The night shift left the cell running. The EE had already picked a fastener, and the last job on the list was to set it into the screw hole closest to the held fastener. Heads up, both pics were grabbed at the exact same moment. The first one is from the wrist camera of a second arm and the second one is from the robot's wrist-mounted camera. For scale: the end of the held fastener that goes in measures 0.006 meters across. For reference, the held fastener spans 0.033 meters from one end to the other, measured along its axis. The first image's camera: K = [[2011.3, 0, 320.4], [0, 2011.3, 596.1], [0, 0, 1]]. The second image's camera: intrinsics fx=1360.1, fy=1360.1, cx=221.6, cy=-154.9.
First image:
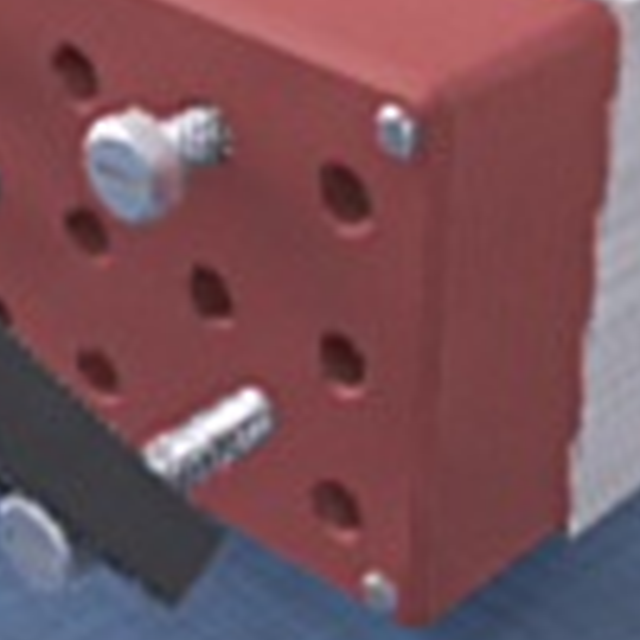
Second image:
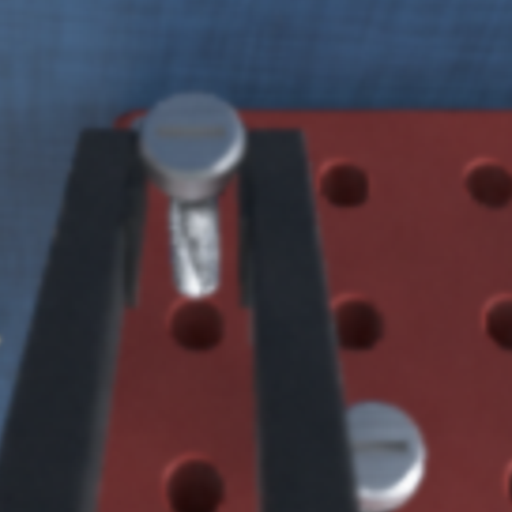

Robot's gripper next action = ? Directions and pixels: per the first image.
It's lined up and straight, so slide it straight in.
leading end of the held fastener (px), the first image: [255, 411]
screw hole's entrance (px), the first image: [339, 363]
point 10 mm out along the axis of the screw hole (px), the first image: [280, 399]
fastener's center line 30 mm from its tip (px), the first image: [55, 534]
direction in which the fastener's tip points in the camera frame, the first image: [0.67, -0.48, 0.57]
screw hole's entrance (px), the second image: [196, 322]
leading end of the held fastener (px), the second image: [195, 275]
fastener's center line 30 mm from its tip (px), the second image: [191, 148]
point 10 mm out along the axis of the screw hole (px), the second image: [195, 288]
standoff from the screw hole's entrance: 14.0 mm
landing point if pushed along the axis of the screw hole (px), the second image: [197, 324]
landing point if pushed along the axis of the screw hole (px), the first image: [338, 361]
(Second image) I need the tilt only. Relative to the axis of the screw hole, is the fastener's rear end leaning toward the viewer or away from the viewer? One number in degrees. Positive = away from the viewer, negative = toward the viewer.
0
